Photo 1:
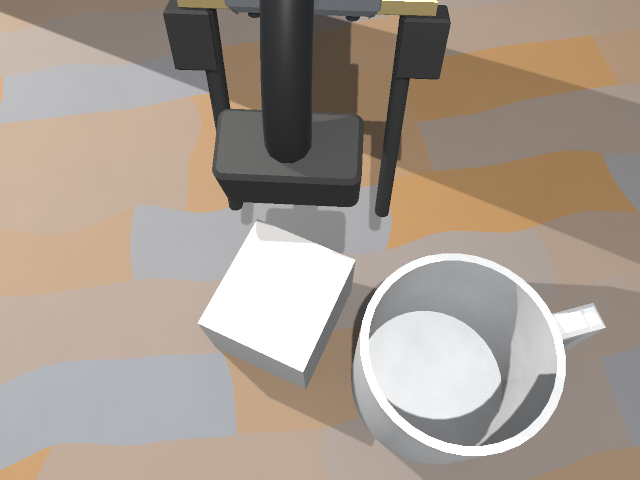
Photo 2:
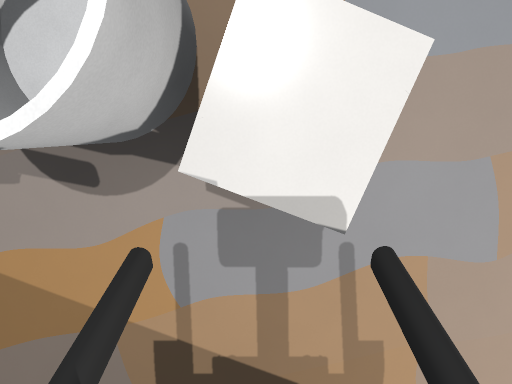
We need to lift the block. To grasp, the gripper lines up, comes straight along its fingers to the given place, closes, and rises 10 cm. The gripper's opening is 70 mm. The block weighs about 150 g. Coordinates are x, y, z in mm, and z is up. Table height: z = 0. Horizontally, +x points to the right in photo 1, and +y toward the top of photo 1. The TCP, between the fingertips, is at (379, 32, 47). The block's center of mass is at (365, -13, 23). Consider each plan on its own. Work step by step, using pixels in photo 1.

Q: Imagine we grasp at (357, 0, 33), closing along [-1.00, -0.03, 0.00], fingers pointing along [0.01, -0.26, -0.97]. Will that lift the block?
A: Open fingertips: (201, 277) and (333, 273)
Their height above the table: 33 mm
Way in: a finger hits the block at (337, 252).
Answer: No.

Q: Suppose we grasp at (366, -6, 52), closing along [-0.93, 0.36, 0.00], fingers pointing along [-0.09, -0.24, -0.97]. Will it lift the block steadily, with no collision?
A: Open fingertips: (216, 250) and (348, 297)
Their height above the table: 52 mm
Way in: clear.
Between the pads: nothing. They close 4 mm short of it.
Answer: No

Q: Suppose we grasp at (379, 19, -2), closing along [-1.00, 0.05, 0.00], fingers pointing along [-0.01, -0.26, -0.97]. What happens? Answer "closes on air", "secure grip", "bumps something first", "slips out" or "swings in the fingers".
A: Open fingertips: (251, 264) and (367, 269)
Their height above the table: -2 mm
Way in: a finger hits the table at (373, 262).
Answer: bumps something first
